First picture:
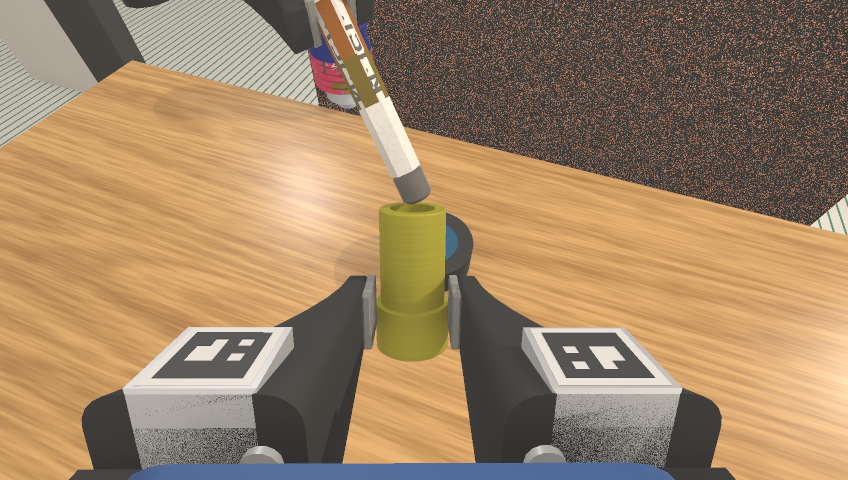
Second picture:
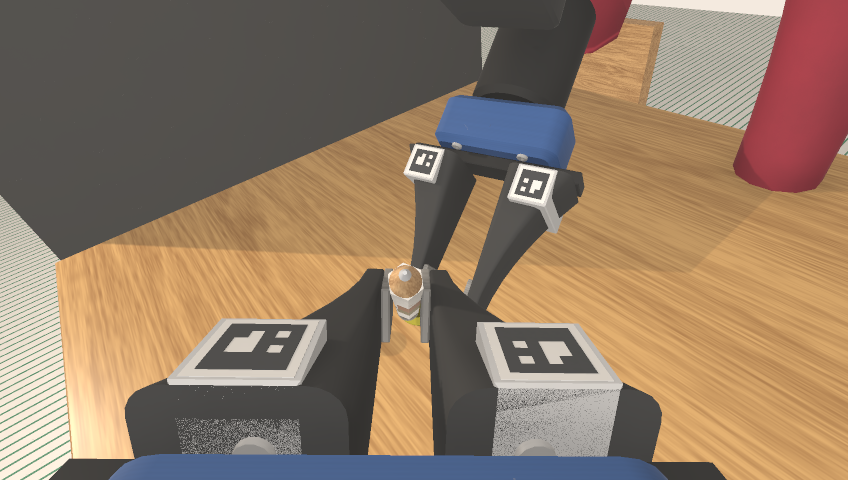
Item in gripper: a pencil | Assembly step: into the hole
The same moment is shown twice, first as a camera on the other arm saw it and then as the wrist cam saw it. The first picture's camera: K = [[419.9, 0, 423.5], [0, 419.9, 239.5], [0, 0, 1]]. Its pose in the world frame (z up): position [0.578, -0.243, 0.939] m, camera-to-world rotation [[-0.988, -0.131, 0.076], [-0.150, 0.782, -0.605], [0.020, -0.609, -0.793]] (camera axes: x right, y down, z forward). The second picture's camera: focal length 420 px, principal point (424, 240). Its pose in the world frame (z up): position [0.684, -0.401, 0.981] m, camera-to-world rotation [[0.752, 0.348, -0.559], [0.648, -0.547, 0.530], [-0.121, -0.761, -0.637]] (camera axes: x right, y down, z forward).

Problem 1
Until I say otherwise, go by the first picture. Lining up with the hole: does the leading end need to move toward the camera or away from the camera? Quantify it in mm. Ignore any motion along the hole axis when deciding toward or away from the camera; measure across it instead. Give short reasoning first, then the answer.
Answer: The first picture: leading end at (418, 198), hole at (412, 207)
The second picture: leading end at (407, 309), hole at (417, 301)
Let g be the gap along the axis, d the offset away from the first picture's camera, and s the offset to the right in the first picture
s ≈ 1.8 mm
In the first picture it looks 2.9 mm out along the axis: 0.98 g + 0.2 d = 2.9
In the second picture it looks 4.2 mm across the axis (down is positive): 1.0 d - 0.08 s = 4.2
Solving: g = 2.1 mm, d = 4.3 mm
So: toward, 4.3 mm
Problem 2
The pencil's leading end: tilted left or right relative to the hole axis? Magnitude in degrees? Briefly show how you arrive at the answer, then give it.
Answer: Leading end at (418, 198)
50 mm back along its center line: (337, 25)
If it were straight, that would be at (419, 11)
The difference has a component of 80.2 px left
At about 3.88 px/mm, that's 80.2 / 3.88 = 20.7 mm
Its tail end leans asin(20.7 / 50) = 24° that way, so its leading end points right
So: right, 24 degrees
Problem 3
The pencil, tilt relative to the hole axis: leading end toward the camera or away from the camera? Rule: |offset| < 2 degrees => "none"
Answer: away
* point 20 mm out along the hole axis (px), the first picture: (412, 136)
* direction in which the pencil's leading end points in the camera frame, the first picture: [0.40, 0.83, 0.38]
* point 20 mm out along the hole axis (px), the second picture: (395, 295)
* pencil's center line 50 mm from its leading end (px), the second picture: (406, 296)
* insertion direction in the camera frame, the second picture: [0.41, 0.25, 0.88]
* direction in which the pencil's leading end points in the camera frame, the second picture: [-0.03, 0.25, 0.97]
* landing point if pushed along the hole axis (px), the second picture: (410, 310)
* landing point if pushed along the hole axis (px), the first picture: (418, 205)
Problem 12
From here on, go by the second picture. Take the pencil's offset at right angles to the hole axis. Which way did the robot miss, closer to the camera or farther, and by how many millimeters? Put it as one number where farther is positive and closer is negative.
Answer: +2.2 mm
